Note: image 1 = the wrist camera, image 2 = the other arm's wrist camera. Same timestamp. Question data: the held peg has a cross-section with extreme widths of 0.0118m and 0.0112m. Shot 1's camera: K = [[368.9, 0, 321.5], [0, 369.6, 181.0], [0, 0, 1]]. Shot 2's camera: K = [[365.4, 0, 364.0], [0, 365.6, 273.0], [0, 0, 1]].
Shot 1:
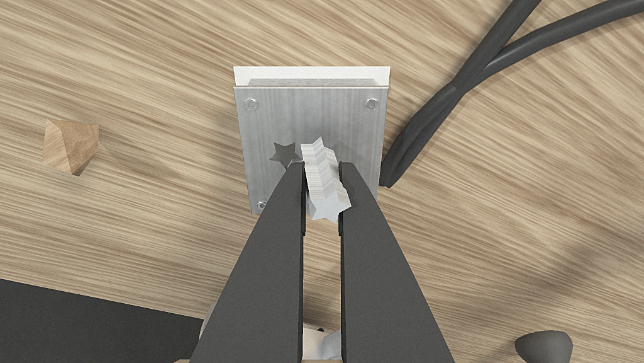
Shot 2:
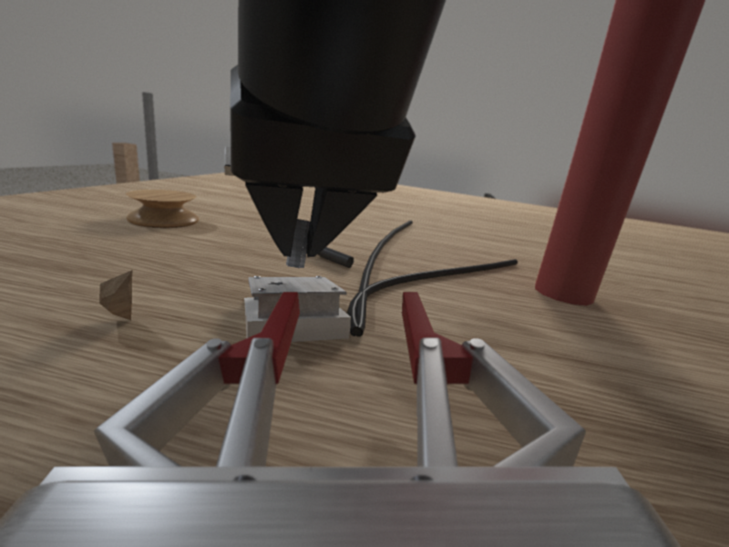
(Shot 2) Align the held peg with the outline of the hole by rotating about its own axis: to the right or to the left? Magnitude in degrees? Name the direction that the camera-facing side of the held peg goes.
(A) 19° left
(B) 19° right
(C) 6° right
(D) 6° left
A
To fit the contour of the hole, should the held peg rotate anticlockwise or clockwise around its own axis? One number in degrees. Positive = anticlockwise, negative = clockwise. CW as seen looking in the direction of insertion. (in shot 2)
-19
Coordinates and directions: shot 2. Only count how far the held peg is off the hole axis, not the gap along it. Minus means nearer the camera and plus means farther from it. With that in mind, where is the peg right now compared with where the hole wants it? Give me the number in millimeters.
+8 mm
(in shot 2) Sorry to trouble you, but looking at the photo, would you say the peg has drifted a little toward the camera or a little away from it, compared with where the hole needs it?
away
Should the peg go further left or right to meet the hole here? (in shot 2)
left
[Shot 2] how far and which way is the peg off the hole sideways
10 mm right
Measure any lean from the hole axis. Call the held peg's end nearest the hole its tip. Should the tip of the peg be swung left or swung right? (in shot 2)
It should be swung right.
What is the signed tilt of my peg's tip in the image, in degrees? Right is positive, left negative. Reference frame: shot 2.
-8°
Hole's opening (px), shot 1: [285, 155]
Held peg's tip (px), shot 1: [315, 152]
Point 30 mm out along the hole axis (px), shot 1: [277, 205]
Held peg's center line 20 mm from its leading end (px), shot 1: [323, 186]
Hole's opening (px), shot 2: [277, 283]
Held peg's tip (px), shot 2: [294, 266]
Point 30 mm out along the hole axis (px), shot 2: [277, 234]
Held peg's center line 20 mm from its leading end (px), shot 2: [299, 235]
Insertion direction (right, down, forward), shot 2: [-0.05, 0.99, 0.14]
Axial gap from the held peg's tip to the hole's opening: 0.9 cm
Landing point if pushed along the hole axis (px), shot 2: [294, 281]
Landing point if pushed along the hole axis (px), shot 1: [316, 138]
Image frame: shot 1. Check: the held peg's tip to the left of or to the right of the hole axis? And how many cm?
1.1 cm right
